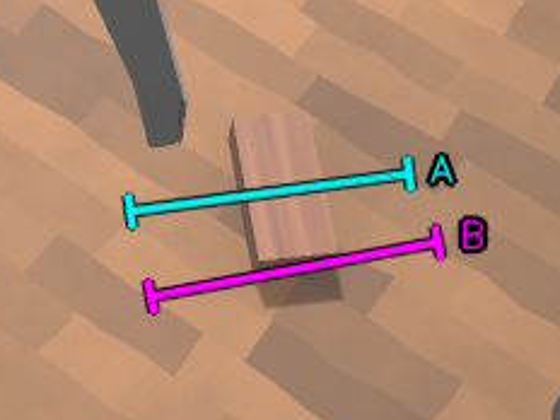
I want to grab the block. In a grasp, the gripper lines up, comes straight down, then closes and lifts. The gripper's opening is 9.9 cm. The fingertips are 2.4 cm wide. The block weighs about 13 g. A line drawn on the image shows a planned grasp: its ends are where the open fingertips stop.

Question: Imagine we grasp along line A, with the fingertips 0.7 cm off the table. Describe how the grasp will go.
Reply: It's held firmly, and lifts cleanly.
